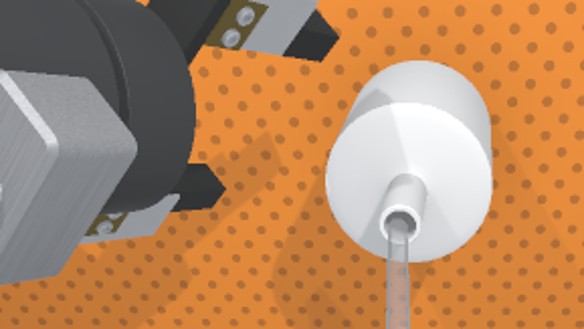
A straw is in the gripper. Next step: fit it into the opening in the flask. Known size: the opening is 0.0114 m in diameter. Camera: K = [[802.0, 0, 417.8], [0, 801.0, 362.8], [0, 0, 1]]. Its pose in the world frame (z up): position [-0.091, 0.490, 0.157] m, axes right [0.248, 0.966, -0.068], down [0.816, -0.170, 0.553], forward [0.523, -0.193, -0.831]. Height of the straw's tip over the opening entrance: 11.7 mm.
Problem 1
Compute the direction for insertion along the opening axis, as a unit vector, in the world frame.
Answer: [0.00, 0.00, -1.00]
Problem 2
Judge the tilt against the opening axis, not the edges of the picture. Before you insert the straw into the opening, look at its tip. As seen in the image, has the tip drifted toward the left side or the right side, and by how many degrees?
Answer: The left side, 5 degrees
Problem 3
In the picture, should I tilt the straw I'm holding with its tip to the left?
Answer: No
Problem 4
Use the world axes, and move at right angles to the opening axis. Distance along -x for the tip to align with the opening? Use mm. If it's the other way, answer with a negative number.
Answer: -4
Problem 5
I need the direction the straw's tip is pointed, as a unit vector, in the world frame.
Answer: [-0.02, -0.09, -1.00]
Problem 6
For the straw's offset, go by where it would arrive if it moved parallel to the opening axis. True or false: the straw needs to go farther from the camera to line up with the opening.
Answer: True
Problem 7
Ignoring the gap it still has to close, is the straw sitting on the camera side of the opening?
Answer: Yes
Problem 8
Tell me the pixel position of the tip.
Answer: [397, 227]
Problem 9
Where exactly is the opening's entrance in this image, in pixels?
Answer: [400, 225]
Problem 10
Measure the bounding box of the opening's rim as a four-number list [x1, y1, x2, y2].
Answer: [384, 210, 416, 240]
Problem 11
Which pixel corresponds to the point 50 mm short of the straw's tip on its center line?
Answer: [398, 300]
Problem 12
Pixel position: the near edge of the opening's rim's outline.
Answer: [403, 211]
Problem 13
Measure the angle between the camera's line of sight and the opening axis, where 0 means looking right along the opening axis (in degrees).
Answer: 24°
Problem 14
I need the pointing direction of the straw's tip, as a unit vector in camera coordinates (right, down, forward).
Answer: [-0.02, -0.55, 0.83]
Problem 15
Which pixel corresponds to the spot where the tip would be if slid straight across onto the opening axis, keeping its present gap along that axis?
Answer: [397, 240]
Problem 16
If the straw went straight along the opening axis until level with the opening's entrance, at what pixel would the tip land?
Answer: [400, 213]
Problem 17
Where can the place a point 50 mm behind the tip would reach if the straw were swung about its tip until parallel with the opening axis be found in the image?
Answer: [381, 300]
